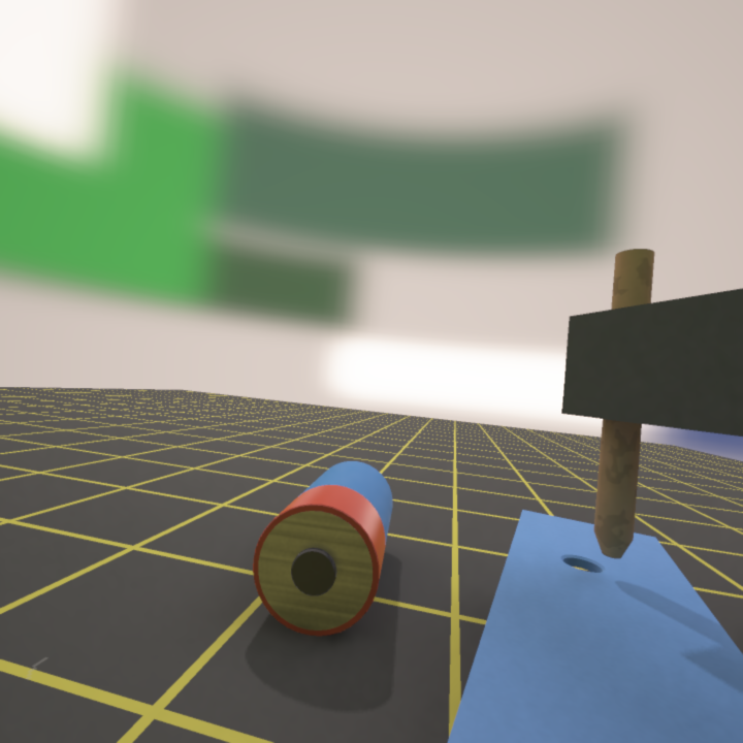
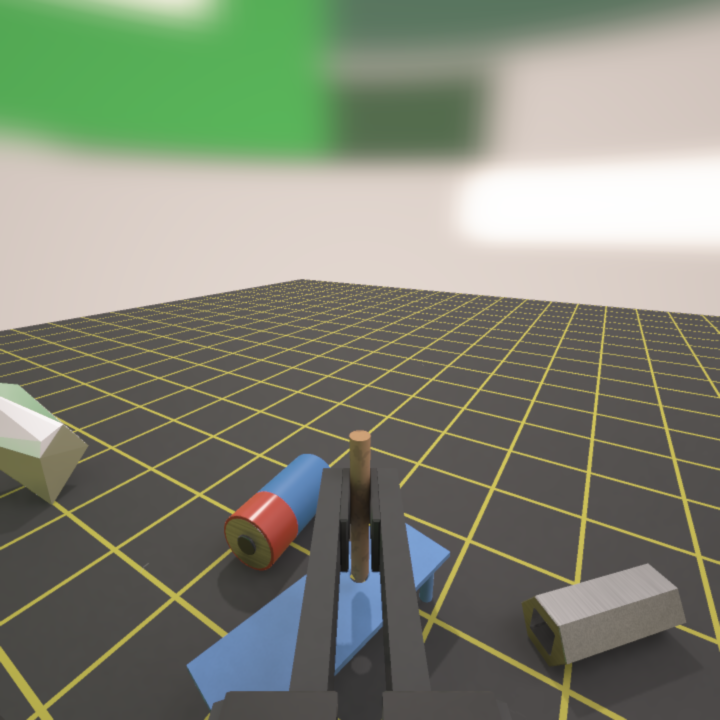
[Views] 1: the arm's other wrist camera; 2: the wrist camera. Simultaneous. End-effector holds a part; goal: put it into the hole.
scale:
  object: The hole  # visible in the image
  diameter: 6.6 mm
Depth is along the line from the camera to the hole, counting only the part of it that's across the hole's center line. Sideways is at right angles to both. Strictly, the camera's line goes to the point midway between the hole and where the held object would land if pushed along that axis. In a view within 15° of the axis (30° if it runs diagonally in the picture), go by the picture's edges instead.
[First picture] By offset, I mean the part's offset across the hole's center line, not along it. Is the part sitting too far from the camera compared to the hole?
No

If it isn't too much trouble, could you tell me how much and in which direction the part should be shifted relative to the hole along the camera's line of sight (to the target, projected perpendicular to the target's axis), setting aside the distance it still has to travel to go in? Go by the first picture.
3.2 mm away from the camera

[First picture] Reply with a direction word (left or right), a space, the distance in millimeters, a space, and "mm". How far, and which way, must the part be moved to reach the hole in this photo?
left 4.4 mm

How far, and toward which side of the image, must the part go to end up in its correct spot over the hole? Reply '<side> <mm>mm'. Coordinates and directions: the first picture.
left 4.4mm
